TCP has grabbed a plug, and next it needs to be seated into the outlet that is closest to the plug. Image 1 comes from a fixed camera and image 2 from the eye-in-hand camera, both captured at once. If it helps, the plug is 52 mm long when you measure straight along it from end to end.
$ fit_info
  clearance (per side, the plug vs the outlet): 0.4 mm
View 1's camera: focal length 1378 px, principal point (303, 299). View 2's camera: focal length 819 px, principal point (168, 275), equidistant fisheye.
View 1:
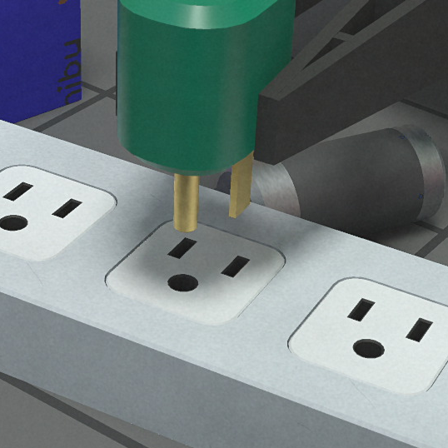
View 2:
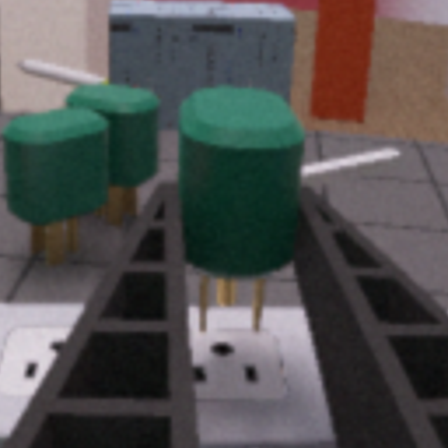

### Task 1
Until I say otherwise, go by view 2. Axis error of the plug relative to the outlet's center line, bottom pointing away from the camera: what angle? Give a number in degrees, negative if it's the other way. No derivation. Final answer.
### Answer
0
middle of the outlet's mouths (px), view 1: (196, 269)
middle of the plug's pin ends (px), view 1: (199, 214)
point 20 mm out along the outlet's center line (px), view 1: (200, 186)
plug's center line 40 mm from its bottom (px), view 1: (207, 31)
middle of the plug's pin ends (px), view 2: (227, 315)
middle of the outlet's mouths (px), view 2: (223, 361)
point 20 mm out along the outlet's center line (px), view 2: (228, 292)
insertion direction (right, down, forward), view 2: [-0.03, 0.88, 0.48]
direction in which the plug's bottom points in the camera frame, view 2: [-0.03, 0.88, 0.47]
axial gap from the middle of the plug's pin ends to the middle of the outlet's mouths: 13.5 mm
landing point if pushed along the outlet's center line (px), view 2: (224, 362)
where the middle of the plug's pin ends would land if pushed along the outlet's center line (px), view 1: (196, 268)
